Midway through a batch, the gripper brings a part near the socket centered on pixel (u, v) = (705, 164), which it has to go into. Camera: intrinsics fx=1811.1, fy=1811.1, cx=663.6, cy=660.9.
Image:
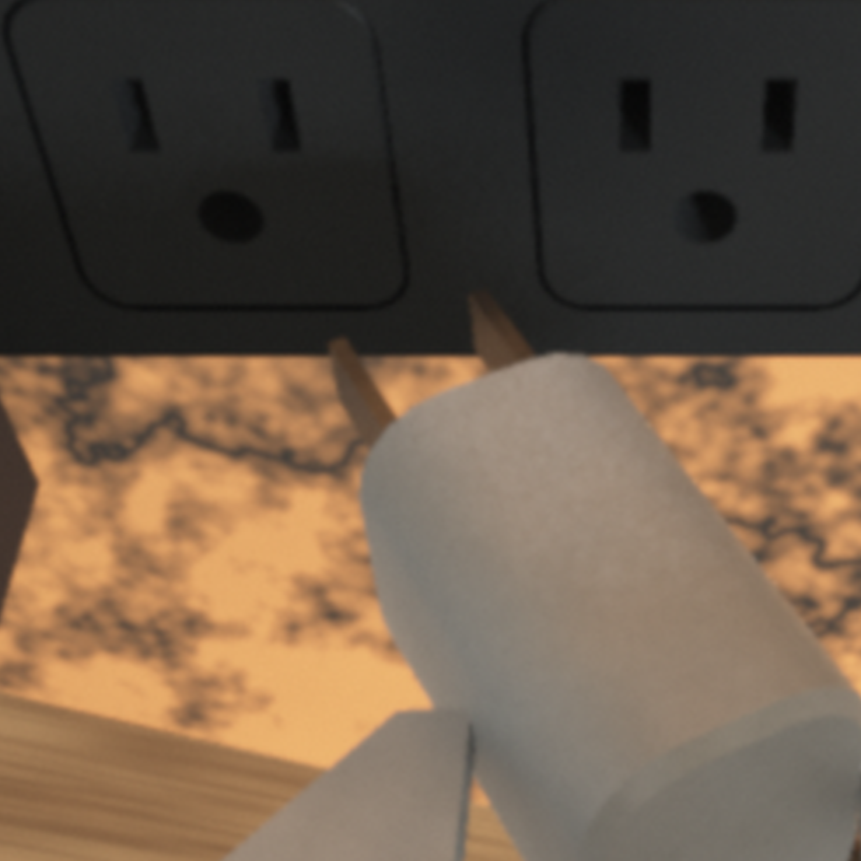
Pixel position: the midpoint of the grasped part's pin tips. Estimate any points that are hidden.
(416, 387)
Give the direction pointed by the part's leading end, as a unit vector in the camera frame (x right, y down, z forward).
[-0.48, -0.68, 0.55]
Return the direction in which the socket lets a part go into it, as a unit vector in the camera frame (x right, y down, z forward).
[0.00, -0.78, 0.62]
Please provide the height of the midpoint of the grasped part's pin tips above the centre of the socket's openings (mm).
21.0
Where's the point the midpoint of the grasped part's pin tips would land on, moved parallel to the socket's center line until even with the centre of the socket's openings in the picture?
(435, 232)
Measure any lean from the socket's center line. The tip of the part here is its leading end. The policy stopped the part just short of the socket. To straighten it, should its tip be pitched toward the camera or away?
Its tip should be pitched toward the camera.
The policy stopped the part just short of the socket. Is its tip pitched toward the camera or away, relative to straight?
Its tip is pitched away from the camera.
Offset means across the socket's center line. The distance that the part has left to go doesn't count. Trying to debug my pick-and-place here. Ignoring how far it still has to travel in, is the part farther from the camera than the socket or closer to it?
Farther
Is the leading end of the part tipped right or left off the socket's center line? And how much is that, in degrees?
29° left
